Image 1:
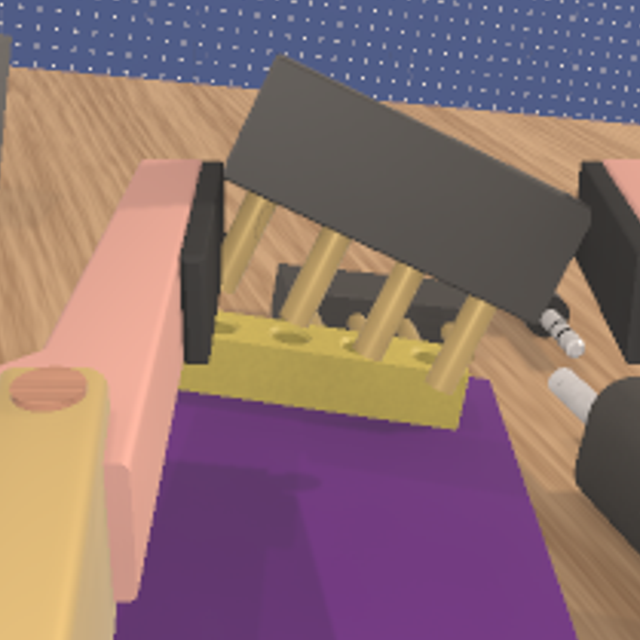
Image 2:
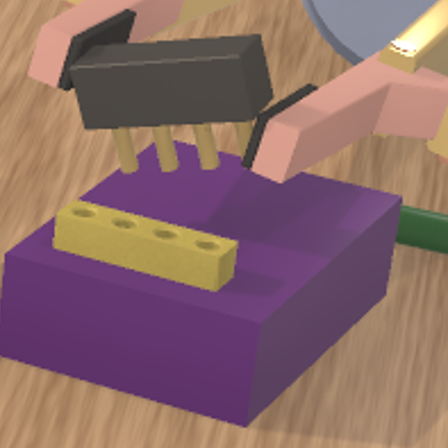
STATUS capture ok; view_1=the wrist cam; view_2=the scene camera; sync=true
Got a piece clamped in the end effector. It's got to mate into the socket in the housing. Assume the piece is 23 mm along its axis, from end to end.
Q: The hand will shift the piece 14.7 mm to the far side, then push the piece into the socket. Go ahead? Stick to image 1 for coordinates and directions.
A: Not yet. Tilt the piece's top 15.8 degrees left and 10.0 degrees to the near side, pivoting on its lower end. Then make that move, and slide it straight in.

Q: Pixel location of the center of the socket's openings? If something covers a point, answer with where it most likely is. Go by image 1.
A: (325, 340)

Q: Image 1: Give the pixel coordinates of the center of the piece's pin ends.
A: (330, 337)

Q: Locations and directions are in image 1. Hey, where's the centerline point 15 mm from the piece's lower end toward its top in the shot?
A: (398, 201)

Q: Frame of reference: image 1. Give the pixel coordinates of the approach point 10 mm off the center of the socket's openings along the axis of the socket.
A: (340, 256)

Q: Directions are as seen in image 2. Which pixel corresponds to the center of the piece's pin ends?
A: (190, 166)

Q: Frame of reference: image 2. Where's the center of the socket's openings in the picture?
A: (146, 227)

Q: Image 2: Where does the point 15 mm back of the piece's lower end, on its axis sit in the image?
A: (172, 90)

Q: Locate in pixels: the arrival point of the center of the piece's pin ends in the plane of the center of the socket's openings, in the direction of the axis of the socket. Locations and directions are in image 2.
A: (186, 201)

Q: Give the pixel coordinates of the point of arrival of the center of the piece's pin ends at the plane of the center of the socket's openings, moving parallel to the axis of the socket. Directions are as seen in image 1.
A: (319, 397)
